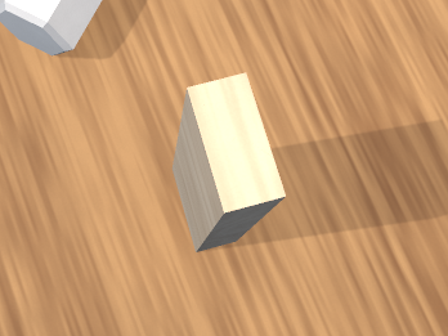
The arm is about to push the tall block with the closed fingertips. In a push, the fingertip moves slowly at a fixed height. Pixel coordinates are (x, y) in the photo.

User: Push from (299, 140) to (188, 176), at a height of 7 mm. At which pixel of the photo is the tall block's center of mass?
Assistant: (216, 179)

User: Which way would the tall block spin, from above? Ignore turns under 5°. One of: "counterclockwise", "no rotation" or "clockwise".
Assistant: counterclockwise
